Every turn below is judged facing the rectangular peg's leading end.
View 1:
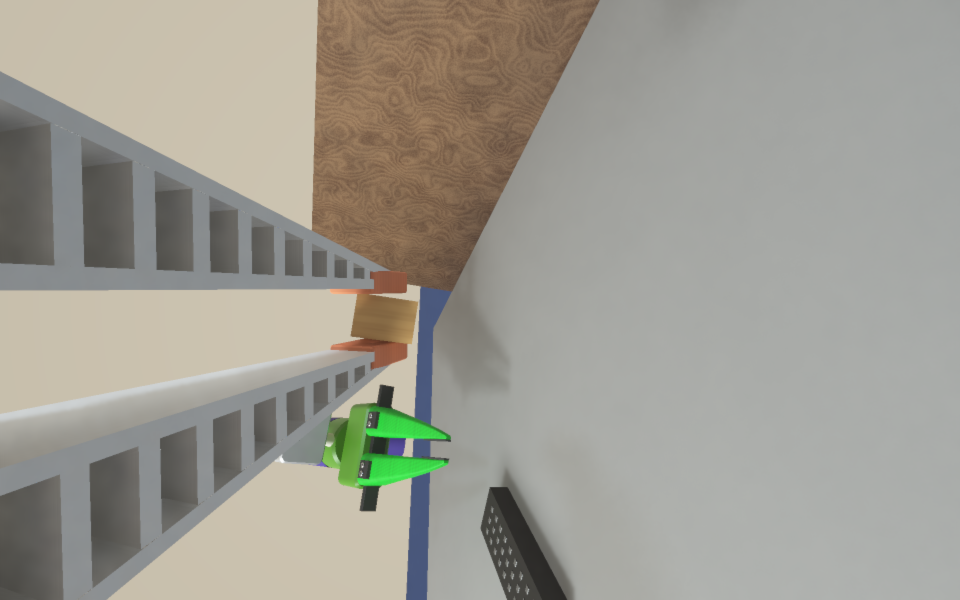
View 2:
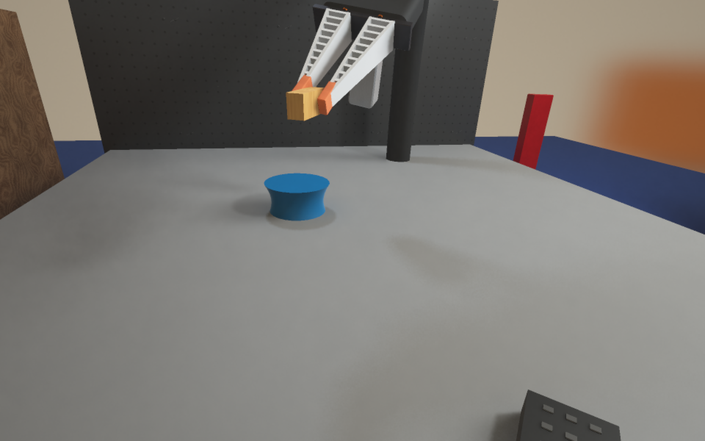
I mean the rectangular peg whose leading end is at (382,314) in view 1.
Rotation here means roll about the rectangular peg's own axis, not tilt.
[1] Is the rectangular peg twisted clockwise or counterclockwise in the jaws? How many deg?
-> 9° counterclockwise

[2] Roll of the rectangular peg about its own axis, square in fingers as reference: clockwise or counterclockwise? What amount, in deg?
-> 9° counterclockwise
